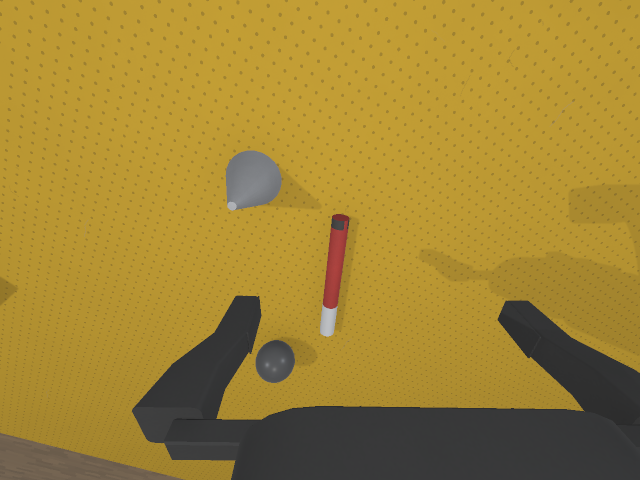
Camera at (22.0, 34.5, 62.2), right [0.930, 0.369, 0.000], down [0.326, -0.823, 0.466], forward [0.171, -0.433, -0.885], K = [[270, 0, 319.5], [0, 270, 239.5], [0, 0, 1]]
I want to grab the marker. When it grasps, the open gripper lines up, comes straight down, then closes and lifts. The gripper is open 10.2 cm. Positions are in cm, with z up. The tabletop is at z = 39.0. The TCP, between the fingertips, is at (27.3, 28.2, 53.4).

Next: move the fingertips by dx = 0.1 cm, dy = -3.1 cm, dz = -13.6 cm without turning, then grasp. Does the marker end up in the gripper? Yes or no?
Yes

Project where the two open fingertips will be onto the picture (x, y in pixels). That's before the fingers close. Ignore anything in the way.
(281, 229) and (391, 231)

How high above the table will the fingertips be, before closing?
0.8 cm
